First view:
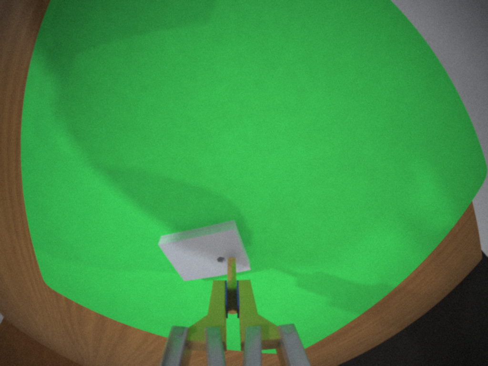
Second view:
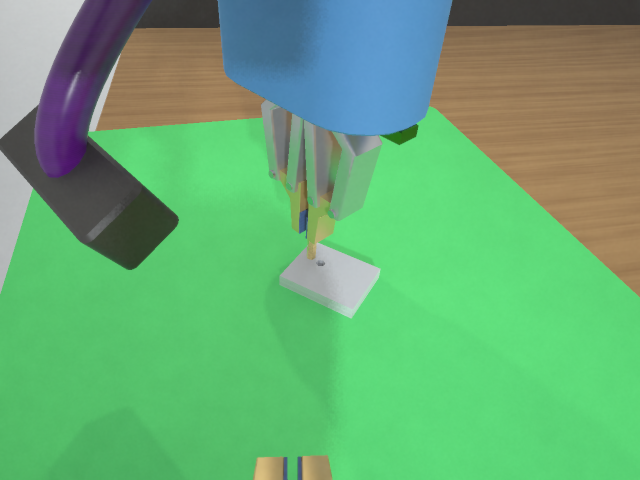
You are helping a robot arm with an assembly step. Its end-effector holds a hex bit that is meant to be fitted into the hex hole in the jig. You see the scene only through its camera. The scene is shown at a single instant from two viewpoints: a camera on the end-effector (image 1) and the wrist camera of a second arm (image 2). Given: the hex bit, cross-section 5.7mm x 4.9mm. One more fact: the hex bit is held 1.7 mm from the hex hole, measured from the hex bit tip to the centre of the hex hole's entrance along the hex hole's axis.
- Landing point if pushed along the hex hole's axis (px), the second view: (310, 259)

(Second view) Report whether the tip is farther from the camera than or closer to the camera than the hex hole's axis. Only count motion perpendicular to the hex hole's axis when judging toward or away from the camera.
Farther

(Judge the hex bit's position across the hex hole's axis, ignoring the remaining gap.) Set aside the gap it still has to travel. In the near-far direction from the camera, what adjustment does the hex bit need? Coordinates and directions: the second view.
Move it nearer the camera.
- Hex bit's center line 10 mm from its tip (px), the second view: (311, 245)
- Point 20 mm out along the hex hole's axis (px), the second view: (322, 238)
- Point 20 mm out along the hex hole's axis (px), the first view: (220, 285)
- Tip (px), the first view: (231, 259)
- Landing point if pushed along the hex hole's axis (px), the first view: (231, 257)
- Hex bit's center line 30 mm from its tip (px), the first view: (232, 301)
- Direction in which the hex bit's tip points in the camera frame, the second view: [-0.07, 0.76, 0.65]

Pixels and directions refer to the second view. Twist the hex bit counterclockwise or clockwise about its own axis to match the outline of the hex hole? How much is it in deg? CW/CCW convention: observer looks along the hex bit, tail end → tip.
Can't tell exactly from this view: somewhere between 6° counterclockwise and 37° counterclockwise. A closer look or another angle would help.
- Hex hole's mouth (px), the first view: (221, 259)

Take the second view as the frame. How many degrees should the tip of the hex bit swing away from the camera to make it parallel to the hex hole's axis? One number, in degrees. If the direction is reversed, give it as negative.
+1
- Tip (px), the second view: (310, 257)
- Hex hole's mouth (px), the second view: (320, 263)
